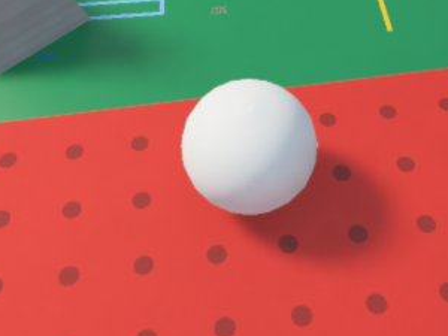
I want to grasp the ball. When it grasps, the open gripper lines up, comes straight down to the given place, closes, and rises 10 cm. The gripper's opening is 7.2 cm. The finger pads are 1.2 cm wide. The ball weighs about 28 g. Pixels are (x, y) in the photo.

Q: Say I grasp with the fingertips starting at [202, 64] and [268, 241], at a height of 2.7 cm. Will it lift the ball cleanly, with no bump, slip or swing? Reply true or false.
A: true
